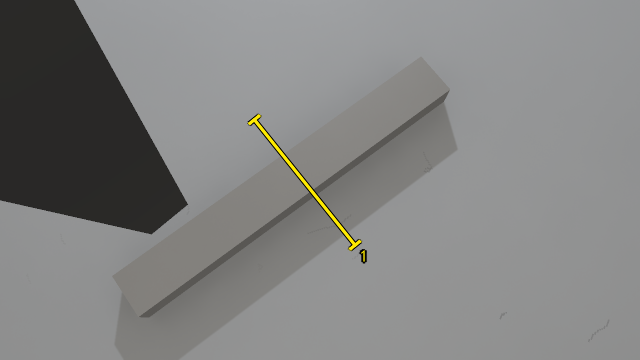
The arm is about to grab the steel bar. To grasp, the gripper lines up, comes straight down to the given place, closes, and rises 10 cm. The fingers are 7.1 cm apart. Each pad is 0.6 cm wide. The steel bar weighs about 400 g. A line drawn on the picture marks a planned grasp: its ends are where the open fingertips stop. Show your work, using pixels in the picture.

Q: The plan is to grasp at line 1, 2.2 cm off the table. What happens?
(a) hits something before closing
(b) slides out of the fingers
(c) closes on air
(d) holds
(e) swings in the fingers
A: Open fingertips: (254, 119) and (355, 245)
Way in: clear.
Between the pads: nothing. They close 0.8 cm short of it.
Answer: c
